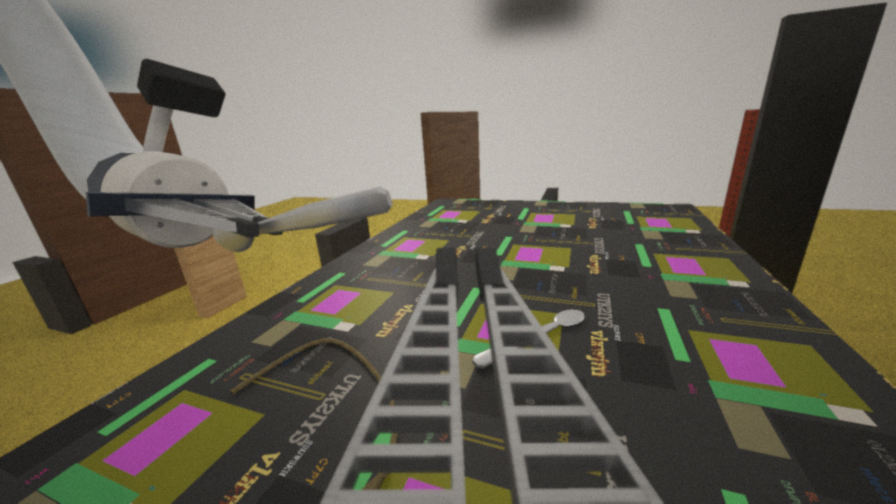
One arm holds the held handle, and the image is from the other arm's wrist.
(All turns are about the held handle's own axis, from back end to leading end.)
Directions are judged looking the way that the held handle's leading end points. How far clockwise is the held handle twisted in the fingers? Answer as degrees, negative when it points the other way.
15
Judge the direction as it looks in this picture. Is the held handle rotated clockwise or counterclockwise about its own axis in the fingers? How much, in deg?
counterclockwise, 15°
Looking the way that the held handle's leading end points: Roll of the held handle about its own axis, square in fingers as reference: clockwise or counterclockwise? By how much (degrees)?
clockwise, 15°
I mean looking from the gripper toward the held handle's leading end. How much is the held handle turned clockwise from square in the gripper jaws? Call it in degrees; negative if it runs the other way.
15
